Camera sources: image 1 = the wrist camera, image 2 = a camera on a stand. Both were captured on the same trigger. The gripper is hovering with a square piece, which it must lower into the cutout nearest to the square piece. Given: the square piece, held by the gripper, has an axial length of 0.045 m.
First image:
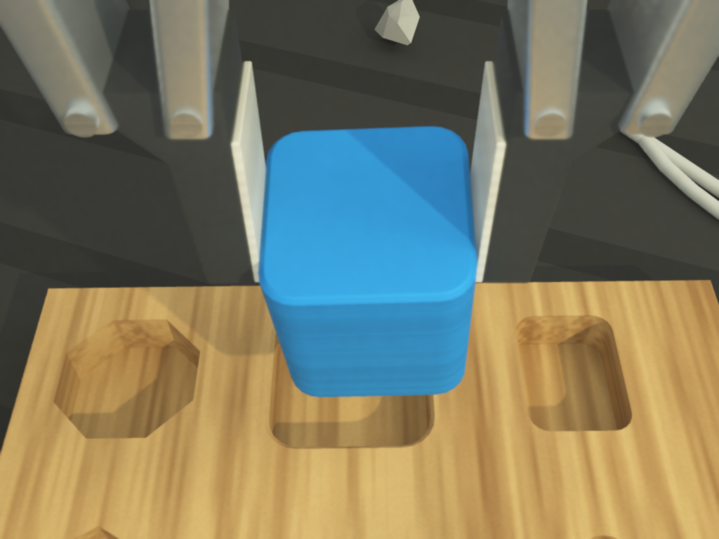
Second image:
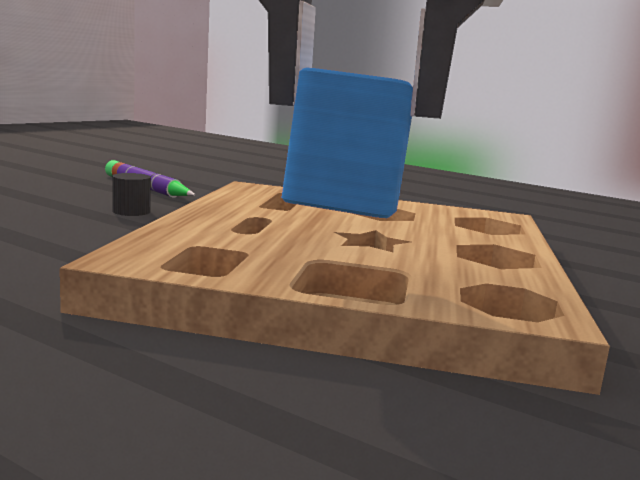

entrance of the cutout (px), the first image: (349, 373)
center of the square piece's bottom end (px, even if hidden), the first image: (377, 318)
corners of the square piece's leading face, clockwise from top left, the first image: (301, 253), (452, 248), (461, 390), (295, 394)
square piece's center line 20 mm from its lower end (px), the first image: (373, 275)
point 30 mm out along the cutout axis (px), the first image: (346, 302)
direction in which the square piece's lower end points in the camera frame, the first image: [0.05, 0.51, 0.86]
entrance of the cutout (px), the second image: (353, 280)
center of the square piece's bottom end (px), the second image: (341, 207)
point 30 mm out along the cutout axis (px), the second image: (360, 199)
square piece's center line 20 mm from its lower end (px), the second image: (349, 152)
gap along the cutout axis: 26.1 mm
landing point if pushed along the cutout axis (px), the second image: (335, 276)
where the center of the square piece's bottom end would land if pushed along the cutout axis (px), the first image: (377, 378)

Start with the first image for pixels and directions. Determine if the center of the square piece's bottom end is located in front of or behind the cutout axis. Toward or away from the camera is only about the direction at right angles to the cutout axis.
in front

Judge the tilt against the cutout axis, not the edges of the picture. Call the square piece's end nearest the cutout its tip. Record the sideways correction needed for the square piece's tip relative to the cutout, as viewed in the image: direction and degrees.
Left, 3°

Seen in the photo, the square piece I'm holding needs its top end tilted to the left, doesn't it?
No

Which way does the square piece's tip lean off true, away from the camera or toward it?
Away

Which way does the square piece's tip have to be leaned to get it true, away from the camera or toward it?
Toward

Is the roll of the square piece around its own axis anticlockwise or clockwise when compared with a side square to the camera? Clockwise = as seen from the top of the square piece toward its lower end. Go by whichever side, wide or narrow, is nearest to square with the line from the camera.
clockwise

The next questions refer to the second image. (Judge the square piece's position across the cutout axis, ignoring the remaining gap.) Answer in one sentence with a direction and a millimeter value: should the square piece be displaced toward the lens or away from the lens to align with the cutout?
It should be displaced 2.5 mm toward the lens.

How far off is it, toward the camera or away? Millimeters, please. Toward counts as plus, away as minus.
-2.5 mm
